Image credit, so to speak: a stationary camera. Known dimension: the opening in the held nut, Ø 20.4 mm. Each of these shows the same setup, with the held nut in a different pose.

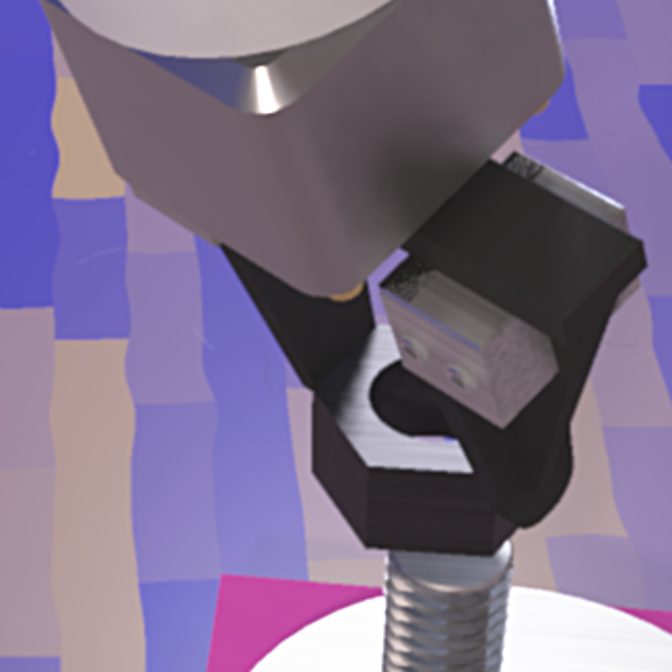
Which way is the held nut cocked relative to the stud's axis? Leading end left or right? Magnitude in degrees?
Right, 1°
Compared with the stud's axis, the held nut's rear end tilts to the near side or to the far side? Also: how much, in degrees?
Near side, 1°
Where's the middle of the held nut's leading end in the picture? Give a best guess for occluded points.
(432, 481)
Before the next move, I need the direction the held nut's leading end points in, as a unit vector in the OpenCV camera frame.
[0.05, 0.78, 0.62]

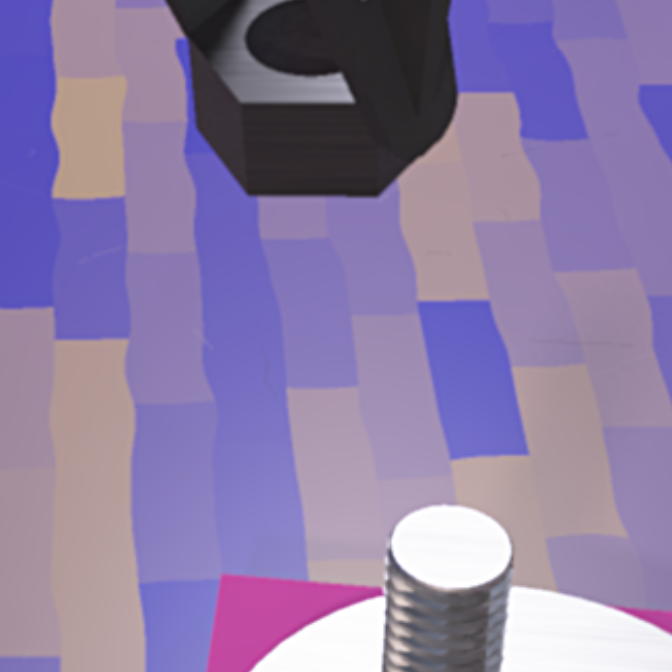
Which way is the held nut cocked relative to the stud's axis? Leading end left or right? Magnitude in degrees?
Right, 4°
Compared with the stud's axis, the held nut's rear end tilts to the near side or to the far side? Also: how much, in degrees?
Near side, 4°
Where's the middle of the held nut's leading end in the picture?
(320, 130)
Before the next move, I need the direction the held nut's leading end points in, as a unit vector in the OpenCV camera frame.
[0.11, 0.75, 0.65]

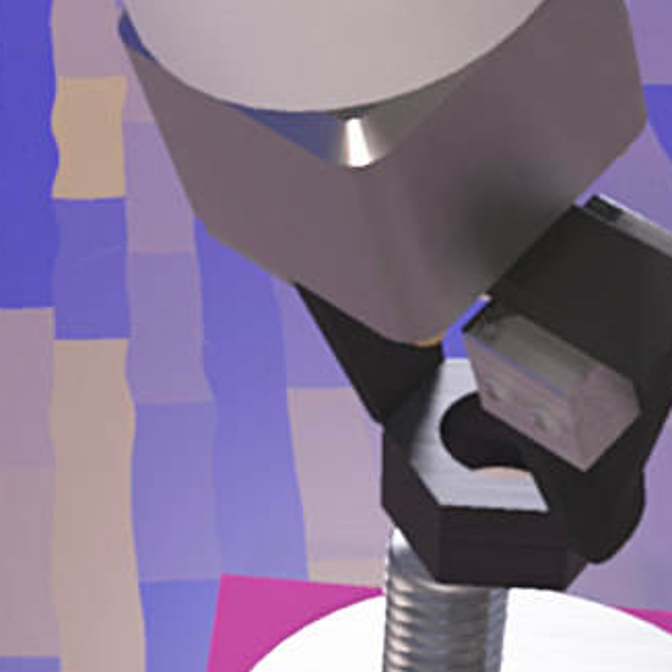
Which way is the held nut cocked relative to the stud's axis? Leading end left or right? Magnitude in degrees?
Right, 1°
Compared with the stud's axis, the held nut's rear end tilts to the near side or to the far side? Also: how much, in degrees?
Near side, 2°
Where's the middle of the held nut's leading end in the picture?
(502, 514)
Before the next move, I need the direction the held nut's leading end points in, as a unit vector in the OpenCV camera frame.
[0.07, 0.77, 0.63]

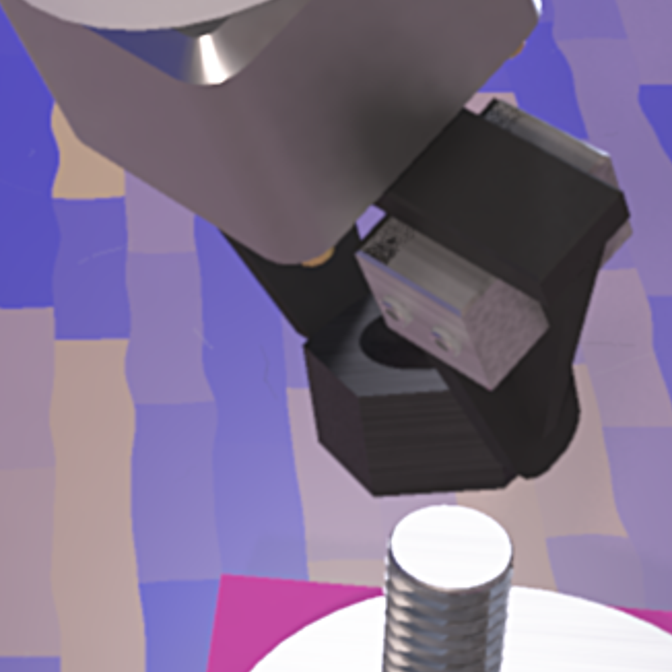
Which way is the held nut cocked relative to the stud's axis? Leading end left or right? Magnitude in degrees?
Right, 10°
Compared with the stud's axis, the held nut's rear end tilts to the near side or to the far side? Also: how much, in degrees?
Far side, 8°
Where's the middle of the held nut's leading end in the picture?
(443, 434)
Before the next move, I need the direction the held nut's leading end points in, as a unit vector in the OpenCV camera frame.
[0.19, 0.87, 0.45]

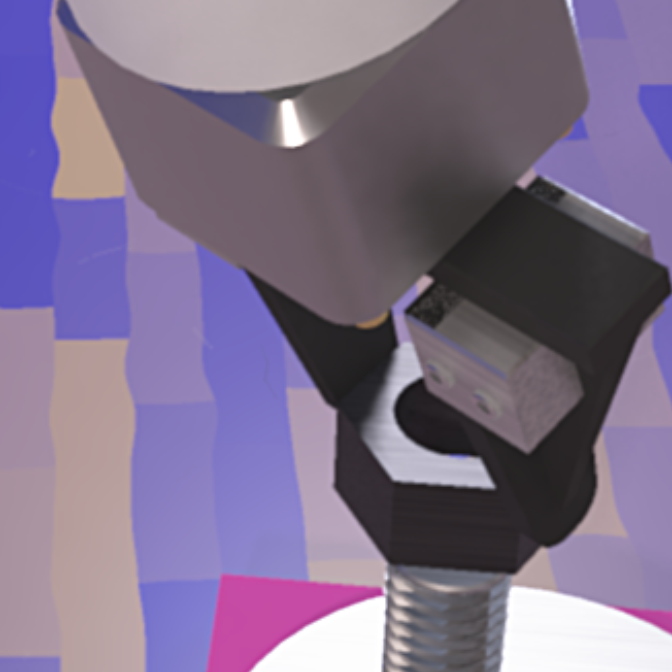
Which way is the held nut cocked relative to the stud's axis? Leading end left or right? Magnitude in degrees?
0°
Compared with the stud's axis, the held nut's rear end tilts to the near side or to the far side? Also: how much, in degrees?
0°
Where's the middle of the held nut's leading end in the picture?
(454, 499)
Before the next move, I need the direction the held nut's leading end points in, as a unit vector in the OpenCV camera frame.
[0.04, 0.79, 0.61]

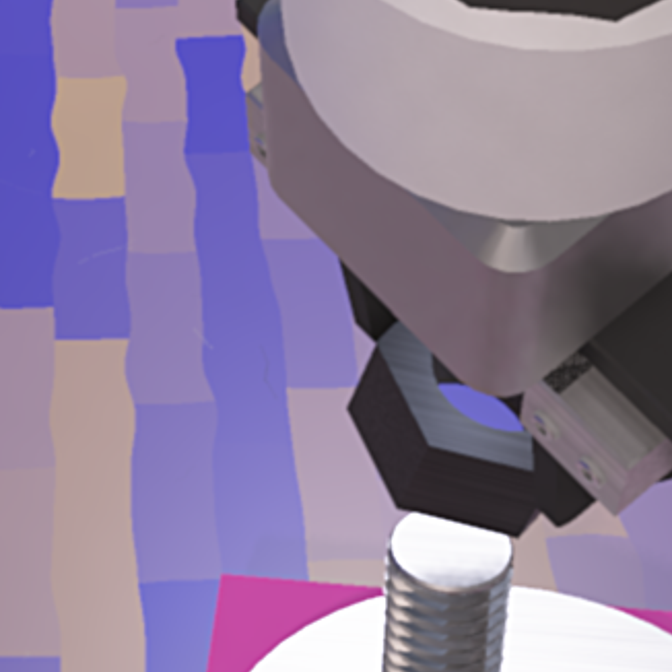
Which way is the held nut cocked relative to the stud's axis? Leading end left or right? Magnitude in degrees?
Left, 14°
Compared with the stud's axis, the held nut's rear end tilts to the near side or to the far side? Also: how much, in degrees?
Near side, 12°
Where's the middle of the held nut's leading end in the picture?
(464, 438)
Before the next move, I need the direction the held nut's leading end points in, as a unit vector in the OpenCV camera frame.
[-0.17, 0.61, 0.77]

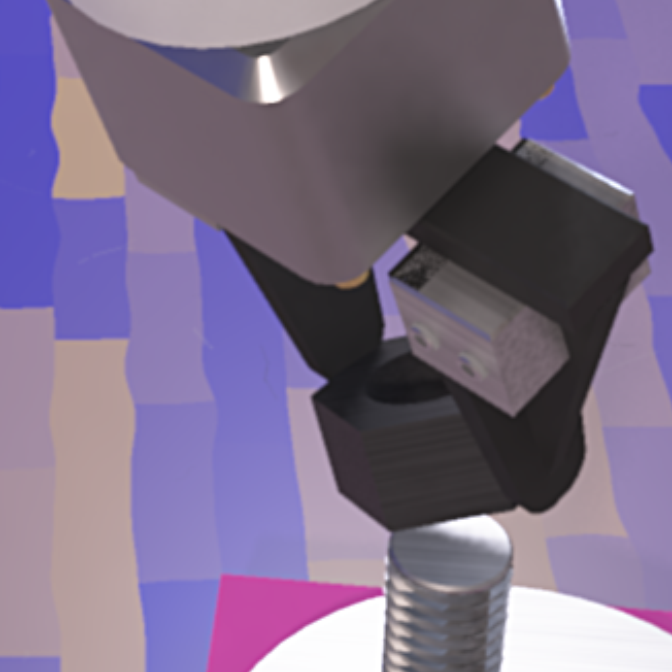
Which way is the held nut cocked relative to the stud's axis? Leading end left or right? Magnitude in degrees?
Right, 18°
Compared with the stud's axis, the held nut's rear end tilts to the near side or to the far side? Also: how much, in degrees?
Far side, 14°
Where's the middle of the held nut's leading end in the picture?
(457, 472)
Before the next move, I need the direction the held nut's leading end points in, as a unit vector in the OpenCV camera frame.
[0.29, 0.90, 0.33]

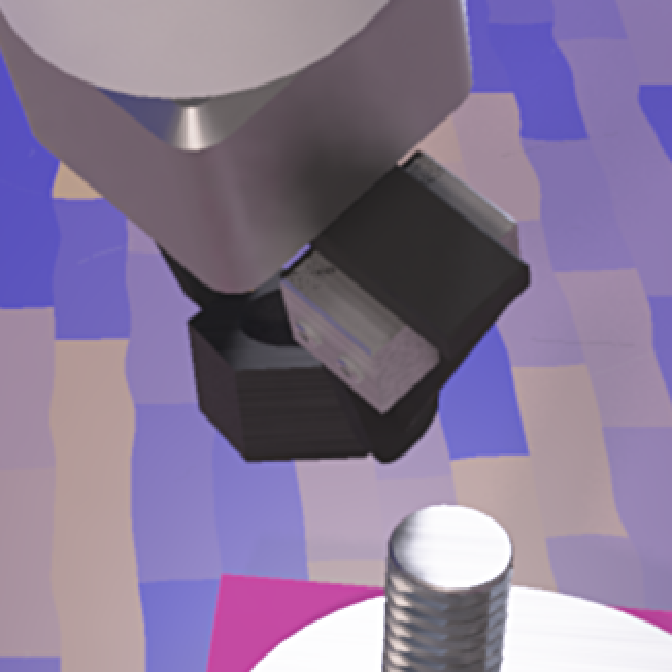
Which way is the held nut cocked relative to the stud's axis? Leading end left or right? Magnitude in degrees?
Right, 8°
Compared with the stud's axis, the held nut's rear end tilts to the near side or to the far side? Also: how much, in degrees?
Far side, 8°
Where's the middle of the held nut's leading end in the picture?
(313, 407)
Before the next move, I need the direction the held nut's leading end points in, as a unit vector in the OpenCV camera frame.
[0.14, 0.87, 0.47]
